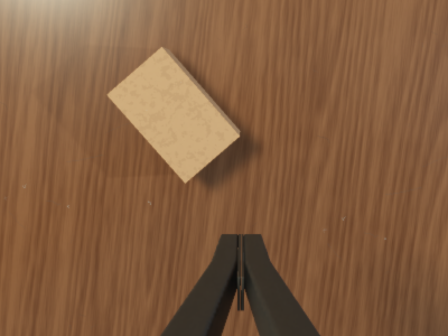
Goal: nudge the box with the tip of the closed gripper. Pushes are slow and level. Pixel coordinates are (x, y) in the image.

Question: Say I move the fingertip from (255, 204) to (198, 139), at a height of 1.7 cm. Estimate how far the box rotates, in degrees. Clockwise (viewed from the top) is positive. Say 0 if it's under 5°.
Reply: 0
